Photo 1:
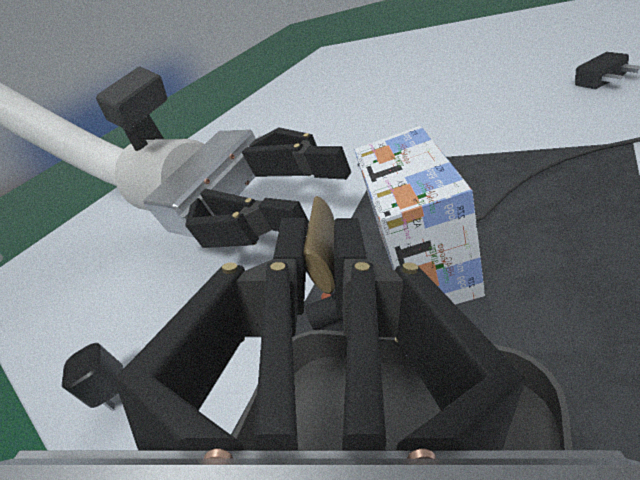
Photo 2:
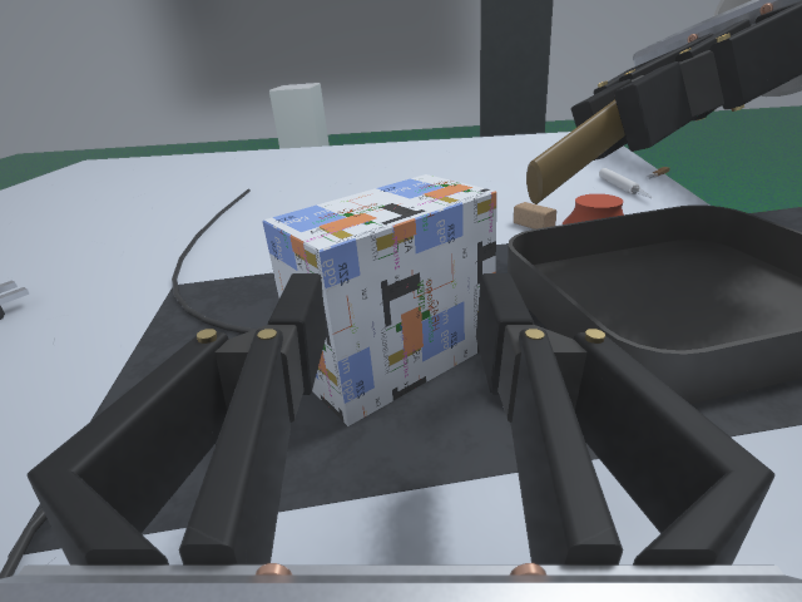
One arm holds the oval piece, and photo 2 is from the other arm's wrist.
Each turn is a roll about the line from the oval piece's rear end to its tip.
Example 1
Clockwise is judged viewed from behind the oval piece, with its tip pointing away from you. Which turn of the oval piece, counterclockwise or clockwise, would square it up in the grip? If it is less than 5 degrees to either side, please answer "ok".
Clockwise
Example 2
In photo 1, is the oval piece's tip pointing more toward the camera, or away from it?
Away
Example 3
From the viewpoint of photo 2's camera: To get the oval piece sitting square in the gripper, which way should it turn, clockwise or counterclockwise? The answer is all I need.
Counterclockwise
